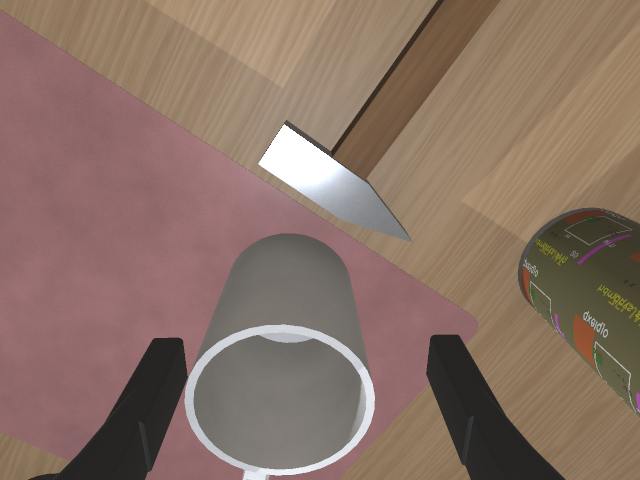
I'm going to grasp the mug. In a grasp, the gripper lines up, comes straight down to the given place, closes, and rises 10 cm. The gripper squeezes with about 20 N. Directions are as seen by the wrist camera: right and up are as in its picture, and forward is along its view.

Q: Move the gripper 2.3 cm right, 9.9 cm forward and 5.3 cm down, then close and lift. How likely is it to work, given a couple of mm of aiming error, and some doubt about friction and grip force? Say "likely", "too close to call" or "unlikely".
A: unlikely

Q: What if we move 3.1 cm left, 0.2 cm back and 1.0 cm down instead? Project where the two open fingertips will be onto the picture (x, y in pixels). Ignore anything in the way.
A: [74, 396] and [321, 393]

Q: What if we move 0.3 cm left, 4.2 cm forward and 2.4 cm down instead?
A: [211, 390] and [391, 387]
